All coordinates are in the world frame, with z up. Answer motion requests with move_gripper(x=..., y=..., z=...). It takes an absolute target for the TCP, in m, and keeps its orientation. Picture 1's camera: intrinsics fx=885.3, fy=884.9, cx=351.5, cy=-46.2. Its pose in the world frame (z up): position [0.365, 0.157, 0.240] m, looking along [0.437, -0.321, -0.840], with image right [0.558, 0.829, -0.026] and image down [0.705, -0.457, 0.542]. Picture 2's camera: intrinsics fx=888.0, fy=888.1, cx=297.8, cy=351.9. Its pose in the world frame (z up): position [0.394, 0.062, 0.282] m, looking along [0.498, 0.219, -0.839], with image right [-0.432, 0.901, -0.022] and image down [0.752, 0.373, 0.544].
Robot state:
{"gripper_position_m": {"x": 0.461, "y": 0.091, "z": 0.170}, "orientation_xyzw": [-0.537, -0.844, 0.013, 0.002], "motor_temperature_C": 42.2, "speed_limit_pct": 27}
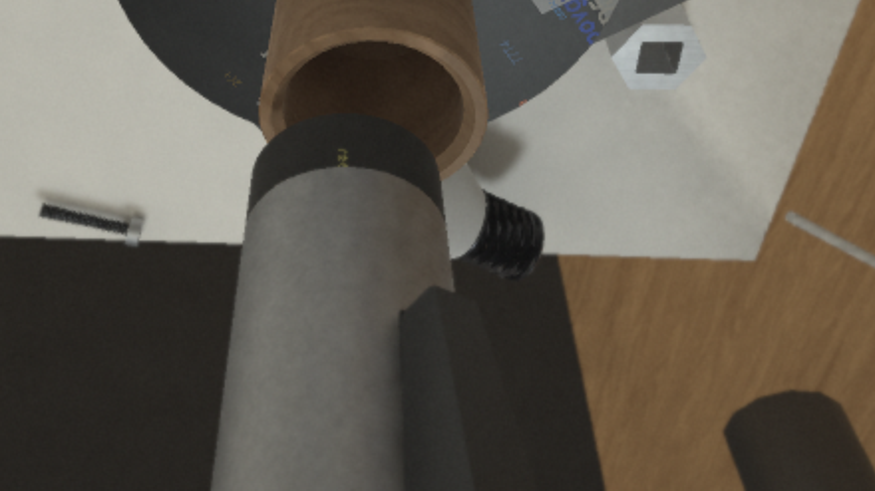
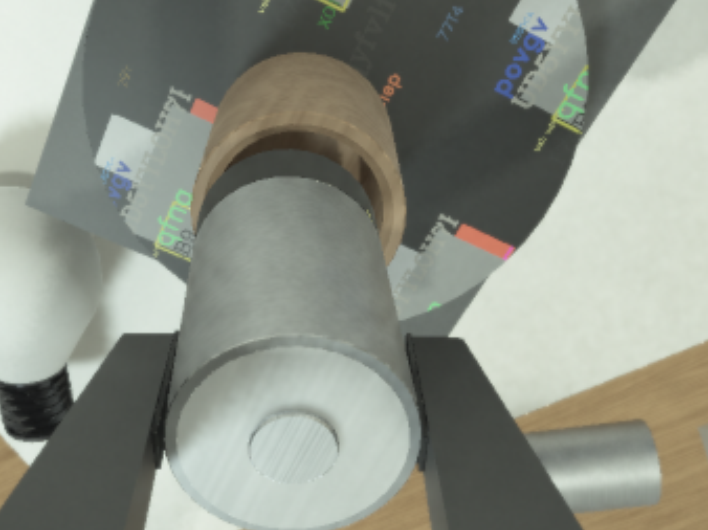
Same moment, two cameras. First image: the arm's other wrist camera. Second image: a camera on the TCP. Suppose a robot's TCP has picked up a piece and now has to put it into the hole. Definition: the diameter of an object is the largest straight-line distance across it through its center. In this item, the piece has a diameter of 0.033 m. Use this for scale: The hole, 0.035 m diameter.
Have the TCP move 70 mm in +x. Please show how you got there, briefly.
Now at {"x": 0.461, "y": 0.091, "z": 0.170}
Move by {"x": 0.070, "y": 0.000, "z": 0.000}
x: 0.461 + 0.070 = 0.531
y: 0.091 + 0.000 = 0.091
z: 0.170 + 0.000 = 0.170
Final answer: move_gripper(x=0.531, y=0.091, z=0.170)
